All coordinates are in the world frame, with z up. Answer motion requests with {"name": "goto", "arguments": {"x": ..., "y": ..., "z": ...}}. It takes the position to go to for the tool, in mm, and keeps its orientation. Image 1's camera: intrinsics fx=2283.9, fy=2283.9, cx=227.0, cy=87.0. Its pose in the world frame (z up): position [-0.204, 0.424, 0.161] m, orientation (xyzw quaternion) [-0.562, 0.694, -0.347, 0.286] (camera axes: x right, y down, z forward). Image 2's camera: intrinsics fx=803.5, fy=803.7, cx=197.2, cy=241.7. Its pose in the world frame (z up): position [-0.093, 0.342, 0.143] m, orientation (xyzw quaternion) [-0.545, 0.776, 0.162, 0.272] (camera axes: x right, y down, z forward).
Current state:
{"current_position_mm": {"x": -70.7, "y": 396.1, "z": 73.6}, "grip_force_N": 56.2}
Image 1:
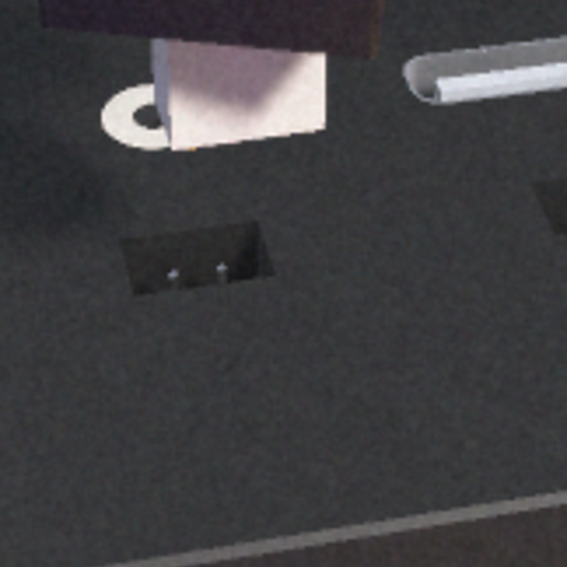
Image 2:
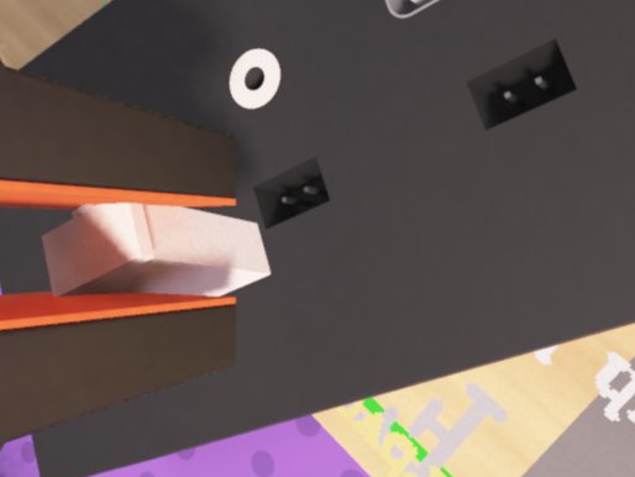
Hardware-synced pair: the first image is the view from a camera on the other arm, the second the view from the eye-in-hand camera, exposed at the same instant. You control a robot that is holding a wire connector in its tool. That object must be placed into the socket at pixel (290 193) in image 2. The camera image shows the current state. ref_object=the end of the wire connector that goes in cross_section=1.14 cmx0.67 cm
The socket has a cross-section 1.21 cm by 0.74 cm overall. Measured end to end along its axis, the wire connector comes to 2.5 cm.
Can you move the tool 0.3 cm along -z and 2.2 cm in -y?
{"name": "goto", "arguments": {"x": -70.7, "y": 374.1, "z": 70.6}}
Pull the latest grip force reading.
56.2 N
